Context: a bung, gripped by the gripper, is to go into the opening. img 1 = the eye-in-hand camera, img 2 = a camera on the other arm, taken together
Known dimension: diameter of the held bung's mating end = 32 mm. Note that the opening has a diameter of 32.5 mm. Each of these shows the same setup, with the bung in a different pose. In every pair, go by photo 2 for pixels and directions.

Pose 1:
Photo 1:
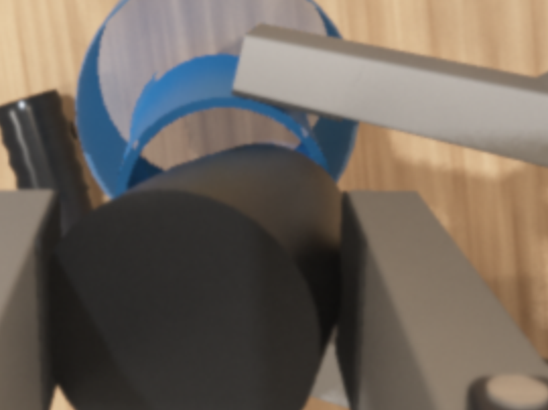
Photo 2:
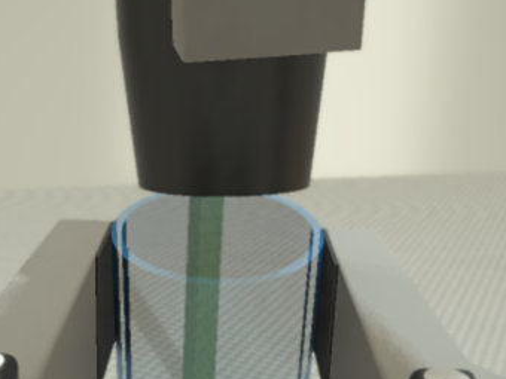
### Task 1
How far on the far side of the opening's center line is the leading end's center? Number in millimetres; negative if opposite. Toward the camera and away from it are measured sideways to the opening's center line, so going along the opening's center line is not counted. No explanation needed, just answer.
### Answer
-6
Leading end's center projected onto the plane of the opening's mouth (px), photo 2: [222, 246]
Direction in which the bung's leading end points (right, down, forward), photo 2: [0.01, 0.98, 0.18]

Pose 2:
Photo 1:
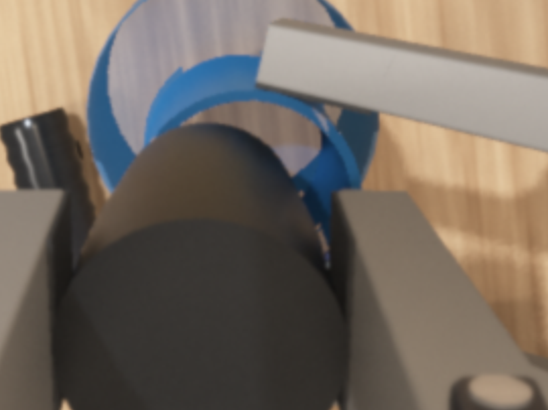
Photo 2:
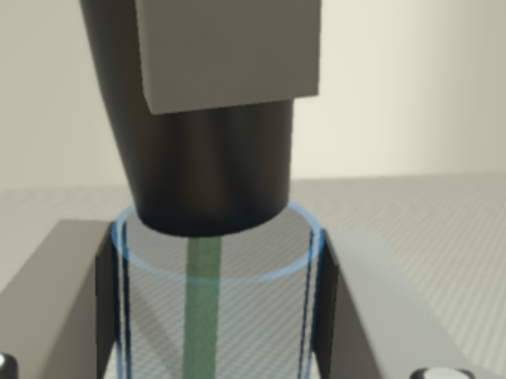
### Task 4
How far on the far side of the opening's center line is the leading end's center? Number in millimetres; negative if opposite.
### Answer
6
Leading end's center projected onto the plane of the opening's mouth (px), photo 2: [212, 213]
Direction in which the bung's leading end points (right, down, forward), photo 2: [0.11, 0.89, 0.45]

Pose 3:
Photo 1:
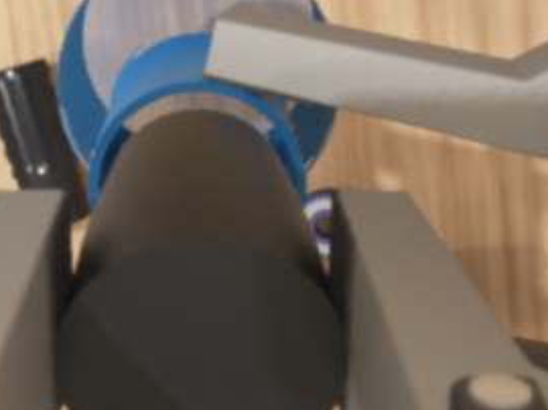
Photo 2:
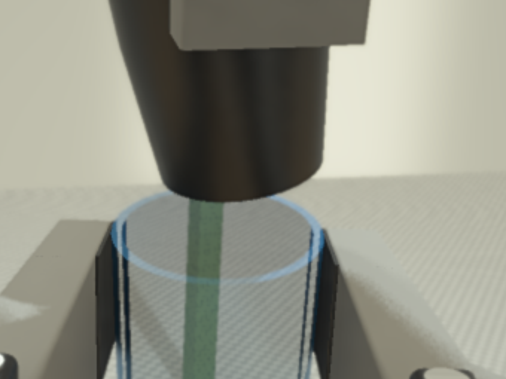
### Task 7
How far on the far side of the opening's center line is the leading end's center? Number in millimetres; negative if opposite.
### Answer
1
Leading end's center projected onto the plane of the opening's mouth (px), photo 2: [238, 228]
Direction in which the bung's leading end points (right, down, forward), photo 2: [0.13, 0.87, 0.48]

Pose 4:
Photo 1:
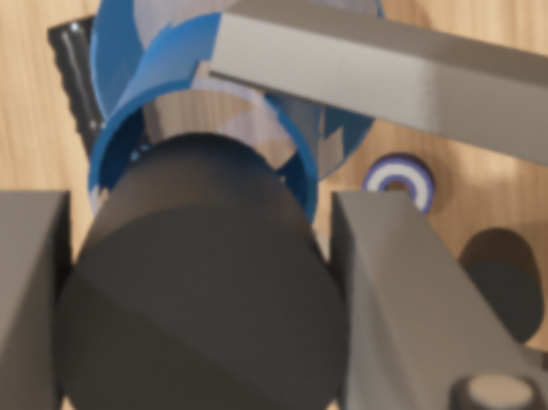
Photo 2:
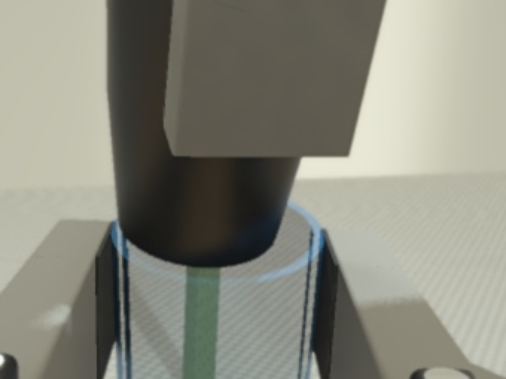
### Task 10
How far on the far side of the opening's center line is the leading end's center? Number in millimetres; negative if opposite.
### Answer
-1
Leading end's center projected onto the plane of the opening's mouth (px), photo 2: [197, 231]
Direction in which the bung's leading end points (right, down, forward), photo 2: [-0.10, 0.84, 0.53]

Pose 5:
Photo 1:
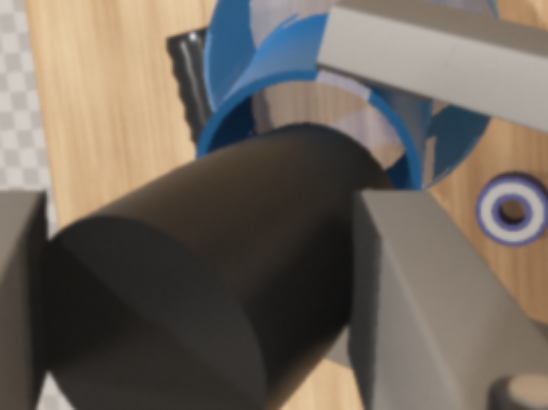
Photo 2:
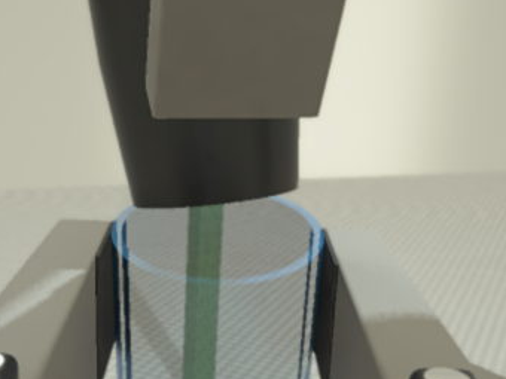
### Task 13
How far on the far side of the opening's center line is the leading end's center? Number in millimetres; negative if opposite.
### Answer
-3
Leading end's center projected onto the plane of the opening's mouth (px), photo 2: [214, 237]
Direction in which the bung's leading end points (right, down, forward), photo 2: [0.11, 0.99, 0.13]

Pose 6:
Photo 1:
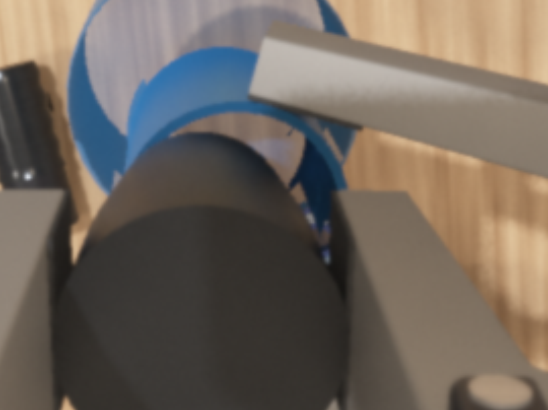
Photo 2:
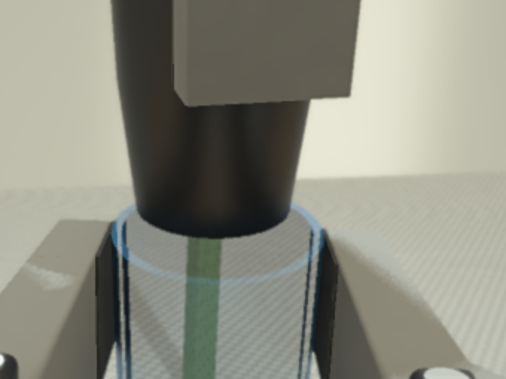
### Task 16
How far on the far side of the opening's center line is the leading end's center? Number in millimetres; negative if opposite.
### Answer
5
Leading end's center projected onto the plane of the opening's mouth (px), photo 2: [212, 215]
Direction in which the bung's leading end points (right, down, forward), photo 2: [-0.01, 0.91, 0.42]
